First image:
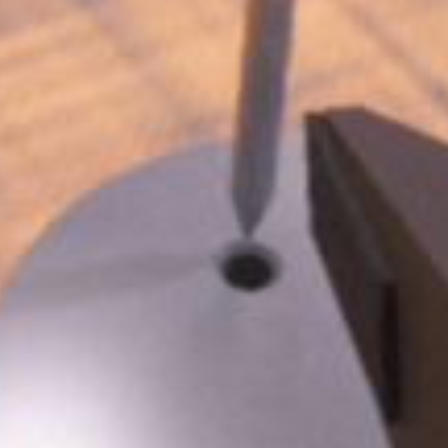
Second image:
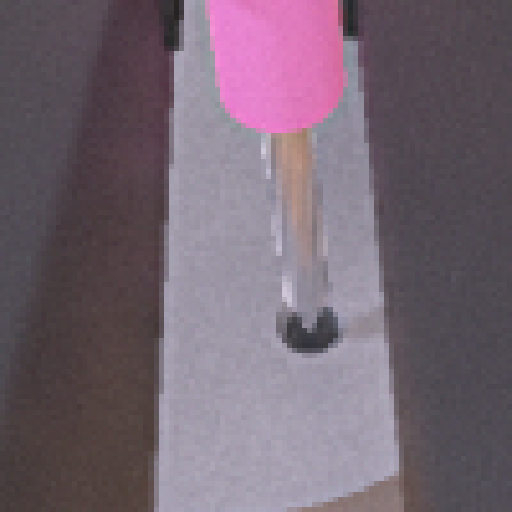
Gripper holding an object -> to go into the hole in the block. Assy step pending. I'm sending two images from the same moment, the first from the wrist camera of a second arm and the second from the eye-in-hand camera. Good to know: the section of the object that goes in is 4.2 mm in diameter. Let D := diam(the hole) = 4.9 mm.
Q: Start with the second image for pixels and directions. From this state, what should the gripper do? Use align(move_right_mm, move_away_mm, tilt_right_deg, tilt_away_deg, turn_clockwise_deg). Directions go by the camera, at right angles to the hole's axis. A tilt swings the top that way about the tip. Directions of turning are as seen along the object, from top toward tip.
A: align(0.2, 1.7, -2, -2, 0)
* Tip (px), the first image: [247, 236]
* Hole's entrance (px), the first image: [248, 265]
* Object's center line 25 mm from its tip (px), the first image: [267, 39]
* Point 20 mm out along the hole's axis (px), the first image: [267, 106]
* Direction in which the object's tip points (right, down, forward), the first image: [0.02, 0.73, 0.69]
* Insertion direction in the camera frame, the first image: [0.00, 0.75, 0.66]
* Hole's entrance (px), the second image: [311, 322]
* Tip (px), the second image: [310, 328]
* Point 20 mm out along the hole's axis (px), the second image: [291, 199]
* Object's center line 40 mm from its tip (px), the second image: [277, 39]
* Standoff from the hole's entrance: 2.0 mm
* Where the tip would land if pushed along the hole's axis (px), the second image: [312, 340]
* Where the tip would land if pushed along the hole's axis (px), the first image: [245, 252]
